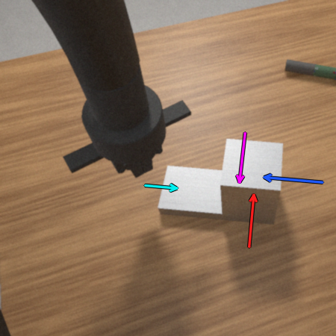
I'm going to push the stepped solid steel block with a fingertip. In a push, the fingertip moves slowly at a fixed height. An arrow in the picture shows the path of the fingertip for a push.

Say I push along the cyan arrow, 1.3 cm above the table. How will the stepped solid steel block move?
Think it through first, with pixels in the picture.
The push goes from (145, 185) to (176, 188).
In the picture, it goes mostly right.
The center of mass is at (239, 185). Projected to the push's height, it's at (239, 193).
The push's line passes through the center of mass.
Pushing right, through the center of mass, slides it with almost no turn.
Answer: It slides along with almost no turn.
